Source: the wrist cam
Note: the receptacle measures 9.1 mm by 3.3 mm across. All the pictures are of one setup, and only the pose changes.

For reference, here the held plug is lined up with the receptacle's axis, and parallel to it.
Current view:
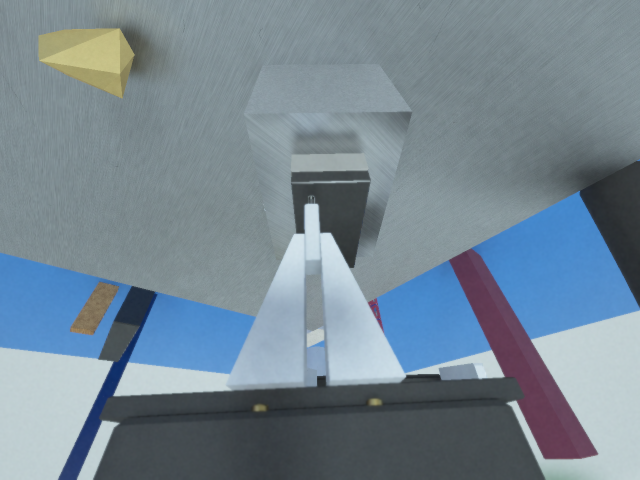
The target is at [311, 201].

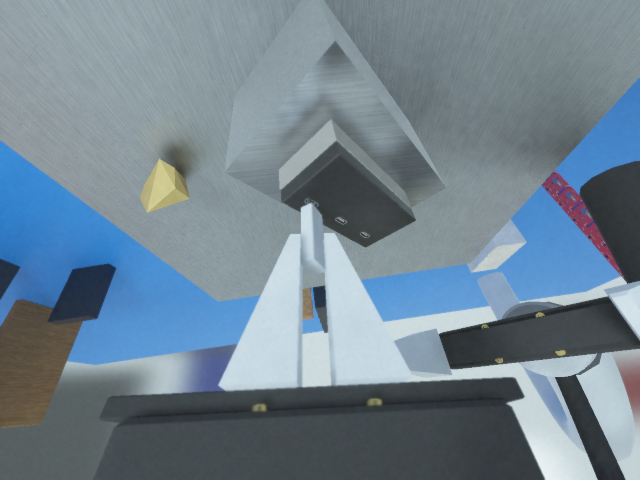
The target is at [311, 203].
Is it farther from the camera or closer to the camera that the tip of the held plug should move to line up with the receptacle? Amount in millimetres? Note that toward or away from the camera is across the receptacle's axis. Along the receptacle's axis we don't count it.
0.1 mm farther

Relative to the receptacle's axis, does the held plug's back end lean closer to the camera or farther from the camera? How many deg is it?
7.8 degrees closer
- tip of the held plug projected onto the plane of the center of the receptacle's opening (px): [311, 202]
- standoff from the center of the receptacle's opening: 0.7 mm

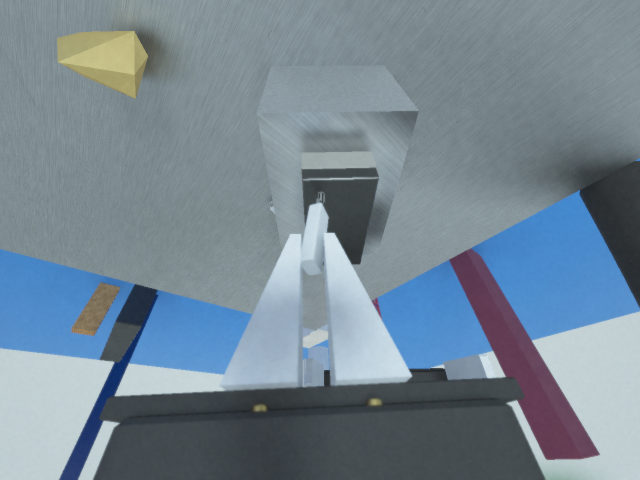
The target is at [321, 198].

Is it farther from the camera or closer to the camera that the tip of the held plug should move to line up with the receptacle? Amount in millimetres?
2.2 mm farther

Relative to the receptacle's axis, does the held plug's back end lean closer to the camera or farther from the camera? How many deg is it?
0.8 degrees farther
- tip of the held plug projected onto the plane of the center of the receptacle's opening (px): [319, 195]
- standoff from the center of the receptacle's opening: 7.5 mm

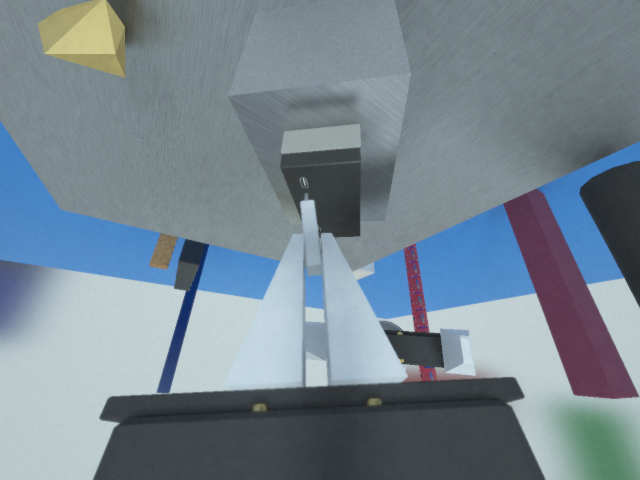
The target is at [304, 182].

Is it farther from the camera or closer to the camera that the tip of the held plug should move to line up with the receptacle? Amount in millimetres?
1.8 mm farther

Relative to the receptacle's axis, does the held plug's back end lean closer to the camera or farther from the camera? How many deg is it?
4.0 degrees closer
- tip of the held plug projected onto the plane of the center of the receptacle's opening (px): [307, 181]
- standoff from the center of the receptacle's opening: 12.1 mm

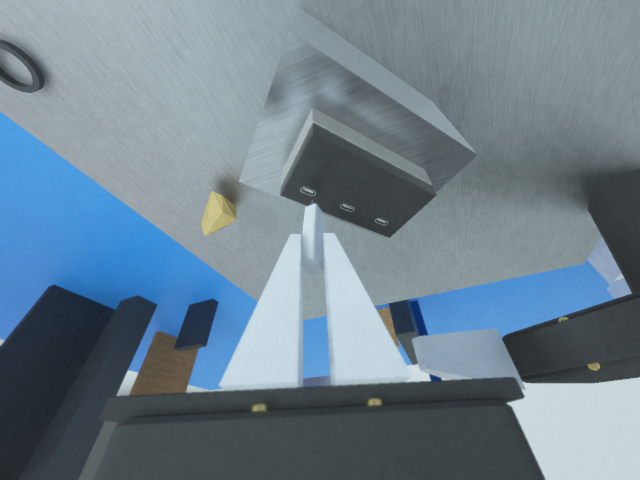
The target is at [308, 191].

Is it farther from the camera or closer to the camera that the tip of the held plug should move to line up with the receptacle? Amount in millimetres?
3.9 mm closer

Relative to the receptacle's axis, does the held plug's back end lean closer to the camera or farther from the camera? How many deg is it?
0.6 degrees closer
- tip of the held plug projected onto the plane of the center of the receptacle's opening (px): [315, 196]
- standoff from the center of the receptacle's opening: 7.3 mm

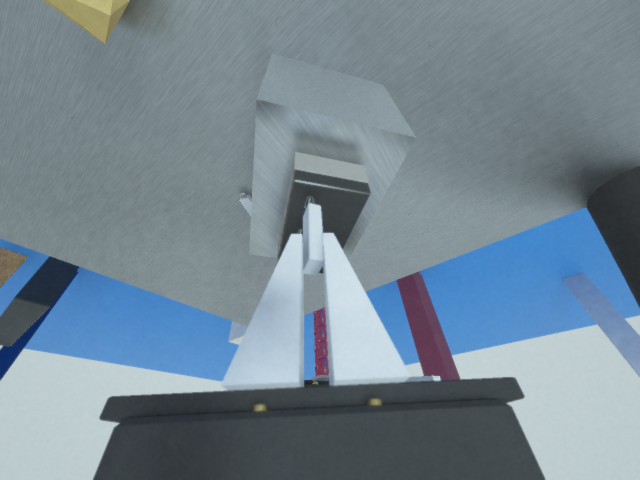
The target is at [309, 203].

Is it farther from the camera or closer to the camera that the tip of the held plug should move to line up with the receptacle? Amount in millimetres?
0.6 mm closer

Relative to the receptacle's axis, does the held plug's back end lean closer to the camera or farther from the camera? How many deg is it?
0.0 degrees
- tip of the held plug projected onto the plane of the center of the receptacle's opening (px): [311, 203]
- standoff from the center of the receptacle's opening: 0.1 mm

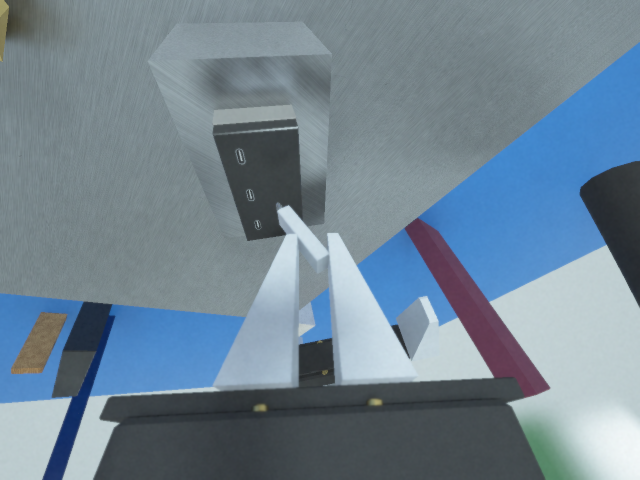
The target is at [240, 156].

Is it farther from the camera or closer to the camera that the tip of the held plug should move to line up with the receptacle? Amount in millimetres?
18.7 mm closer

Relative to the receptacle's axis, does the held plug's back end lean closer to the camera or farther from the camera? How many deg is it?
0.1 degrees farther
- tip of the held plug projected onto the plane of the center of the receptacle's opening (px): [274, 182]
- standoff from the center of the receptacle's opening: 24.8 mm
